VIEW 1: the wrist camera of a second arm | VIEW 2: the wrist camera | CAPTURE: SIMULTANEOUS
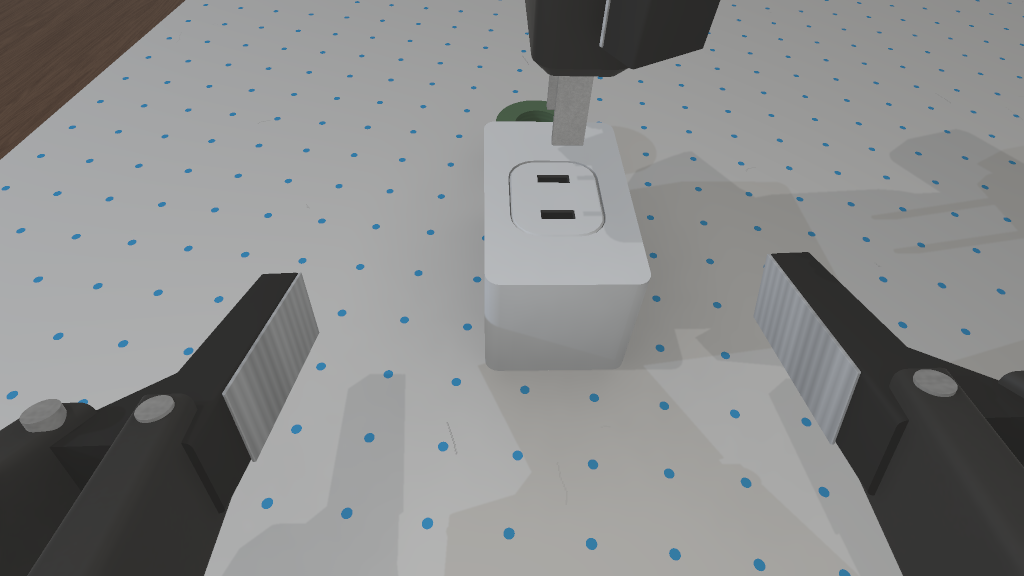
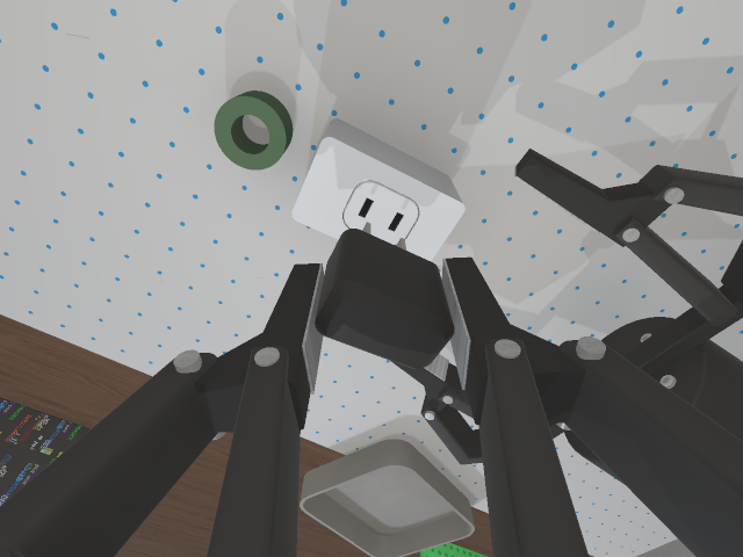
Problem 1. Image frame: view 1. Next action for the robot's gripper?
It's lined up and straight, so guide it straight in.
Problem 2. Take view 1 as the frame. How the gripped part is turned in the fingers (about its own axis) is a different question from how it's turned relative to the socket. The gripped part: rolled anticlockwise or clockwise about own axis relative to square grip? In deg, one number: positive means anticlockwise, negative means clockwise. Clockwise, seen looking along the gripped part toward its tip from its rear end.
-29.3
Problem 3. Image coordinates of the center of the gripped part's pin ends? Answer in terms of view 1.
(564, 126)
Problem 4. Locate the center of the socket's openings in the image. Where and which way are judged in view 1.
(555, 196)
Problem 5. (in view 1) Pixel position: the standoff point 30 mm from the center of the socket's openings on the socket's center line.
(570, 75)
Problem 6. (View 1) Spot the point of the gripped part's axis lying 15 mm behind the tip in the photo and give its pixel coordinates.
(572, 56)
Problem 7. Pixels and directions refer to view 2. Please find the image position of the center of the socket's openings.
(380, 215)
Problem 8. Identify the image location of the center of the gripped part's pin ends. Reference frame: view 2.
(381, 237)
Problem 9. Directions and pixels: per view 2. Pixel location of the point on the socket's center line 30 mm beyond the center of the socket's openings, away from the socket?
(382, 254)
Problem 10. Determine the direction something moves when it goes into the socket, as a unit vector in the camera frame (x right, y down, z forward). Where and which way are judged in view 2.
[0.00, -0.54, 0.84]
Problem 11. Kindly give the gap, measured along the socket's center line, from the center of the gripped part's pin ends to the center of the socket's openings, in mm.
18.7
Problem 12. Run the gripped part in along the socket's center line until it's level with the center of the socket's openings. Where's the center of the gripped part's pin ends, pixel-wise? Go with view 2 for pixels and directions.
(380, 215)
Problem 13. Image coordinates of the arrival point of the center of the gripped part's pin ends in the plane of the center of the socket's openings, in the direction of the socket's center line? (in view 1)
(555, 196)
